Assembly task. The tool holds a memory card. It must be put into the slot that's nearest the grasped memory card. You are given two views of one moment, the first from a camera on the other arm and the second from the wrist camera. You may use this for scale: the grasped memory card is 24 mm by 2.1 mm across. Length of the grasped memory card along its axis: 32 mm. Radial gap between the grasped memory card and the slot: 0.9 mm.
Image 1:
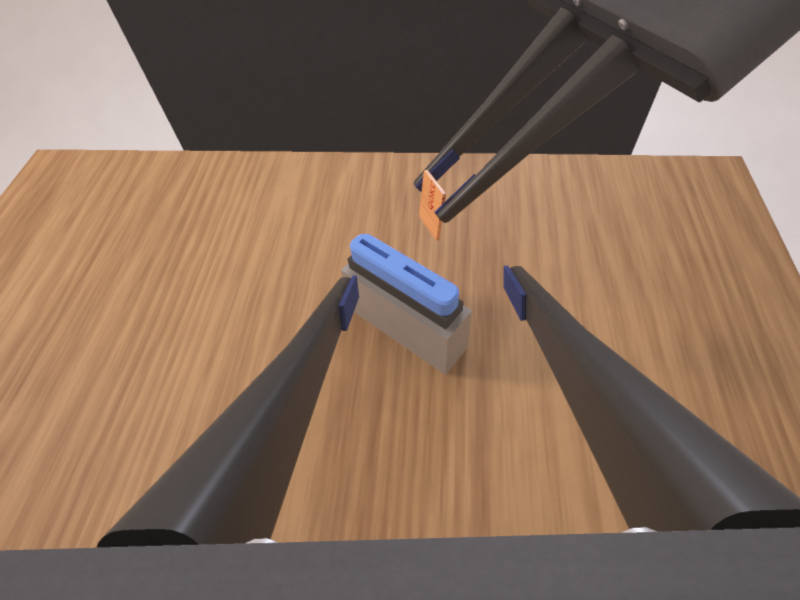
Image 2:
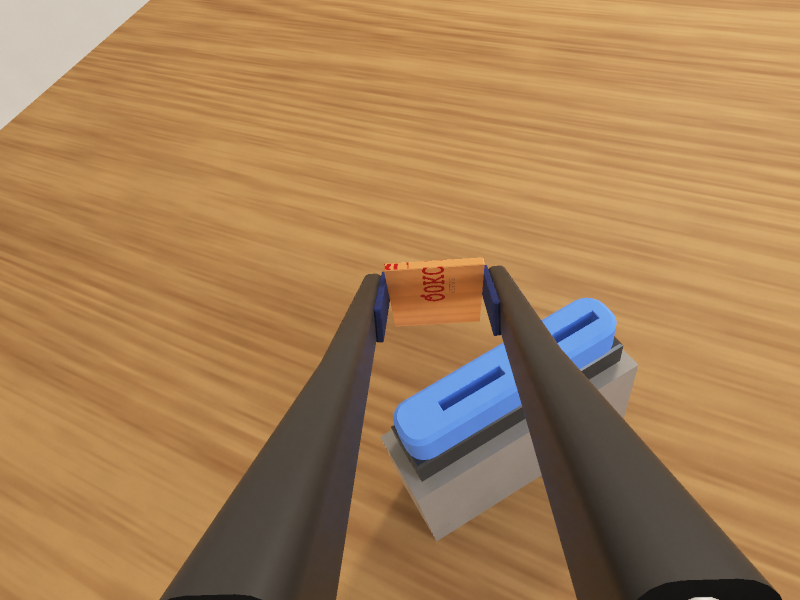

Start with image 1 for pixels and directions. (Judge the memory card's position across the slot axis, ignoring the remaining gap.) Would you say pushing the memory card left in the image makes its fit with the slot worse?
No

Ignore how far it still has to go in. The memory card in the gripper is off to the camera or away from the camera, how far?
To the camera, 3.7 mm.

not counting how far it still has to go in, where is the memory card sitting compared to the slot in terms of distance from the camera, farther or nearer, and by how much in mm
nearer, 3.7 mm

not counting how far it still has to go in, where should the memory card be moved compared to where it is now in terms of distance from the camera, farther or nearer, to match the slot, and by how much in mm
farther, 3.7 mm

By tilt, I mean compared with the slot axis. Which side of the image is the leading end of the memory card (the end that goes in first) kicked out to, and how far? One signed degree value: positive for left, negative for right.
6°

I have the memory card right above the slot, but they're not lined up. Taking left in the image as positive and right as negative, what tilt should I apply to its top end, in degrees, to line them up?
6°

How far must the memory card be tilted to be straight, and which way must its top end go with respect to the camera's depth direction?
8 degrees, top end toward the camera

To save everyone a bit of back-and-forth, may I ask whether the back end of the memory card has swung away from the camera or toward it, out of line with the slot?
Away

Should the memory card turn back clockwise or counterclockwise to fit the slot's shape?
counterclockwise
